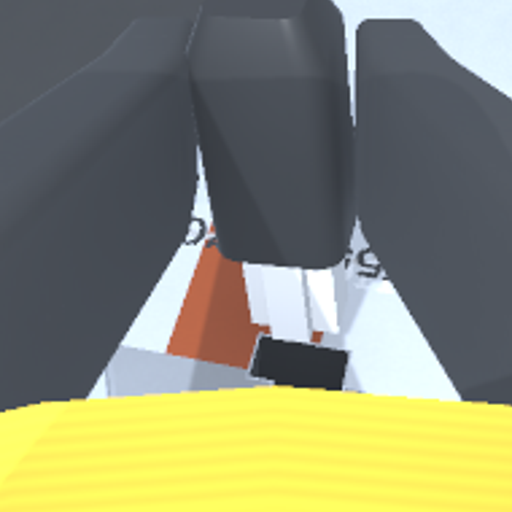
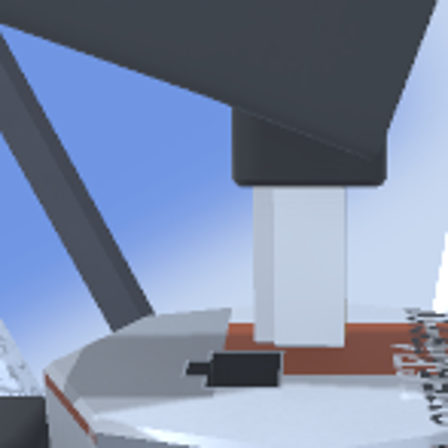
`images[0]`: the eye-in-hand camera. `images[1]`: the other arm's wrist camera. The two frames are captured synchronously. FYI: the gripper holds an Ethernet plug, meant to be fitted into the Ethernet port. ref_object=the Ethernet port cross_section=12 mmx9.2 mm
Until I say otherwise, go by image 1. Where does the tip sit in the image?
(300, 311)

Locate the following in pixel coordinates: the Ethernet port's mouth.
(299, 363)

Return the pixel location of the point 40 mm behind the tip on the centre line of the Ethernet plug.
(268, 68)

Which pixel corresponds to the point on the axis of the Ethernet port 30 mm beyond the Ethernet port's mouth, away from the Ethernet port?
(313, 195)

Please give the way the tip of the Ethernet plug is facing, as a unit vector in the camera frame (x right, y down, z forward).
[0.10, 0.79, 0.60]

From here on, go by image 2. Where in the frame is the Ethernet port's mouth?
(244, 369)

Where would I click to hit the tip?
(311, 340)

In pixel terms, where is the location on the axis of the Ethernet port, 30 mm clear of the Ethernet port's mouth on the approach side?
(238, 52)

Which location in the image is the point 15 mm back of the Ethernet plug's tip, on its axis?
(311, 185)

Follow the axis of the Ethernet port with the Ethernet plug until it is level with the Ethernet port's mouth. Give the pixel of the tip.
(311, 365)

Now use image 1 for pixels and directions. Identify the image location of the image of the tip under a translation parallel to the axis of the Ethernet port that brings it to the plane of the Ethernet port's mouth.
(299, 323)

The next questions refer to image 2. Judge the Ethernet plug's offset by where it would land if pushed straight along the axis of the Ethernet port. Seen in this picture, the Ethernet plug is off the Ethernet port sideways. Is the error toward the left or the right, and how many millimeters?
Toward the right, 6.7 mm

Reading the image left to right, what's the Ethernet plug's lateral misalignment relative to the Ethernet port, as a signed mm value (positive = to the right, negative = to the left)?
+6.7 mm

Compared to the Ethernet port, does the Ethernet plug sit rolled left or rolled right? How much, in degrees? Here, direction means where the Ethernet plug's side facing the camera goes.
Left, 2 degrees

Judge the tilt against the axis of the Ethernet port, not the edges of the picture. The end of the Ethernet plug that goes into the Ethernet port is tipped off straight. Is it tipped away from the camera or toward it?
toward

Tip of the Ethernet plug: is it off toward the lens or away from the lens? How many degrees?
Toward the lens, 8°
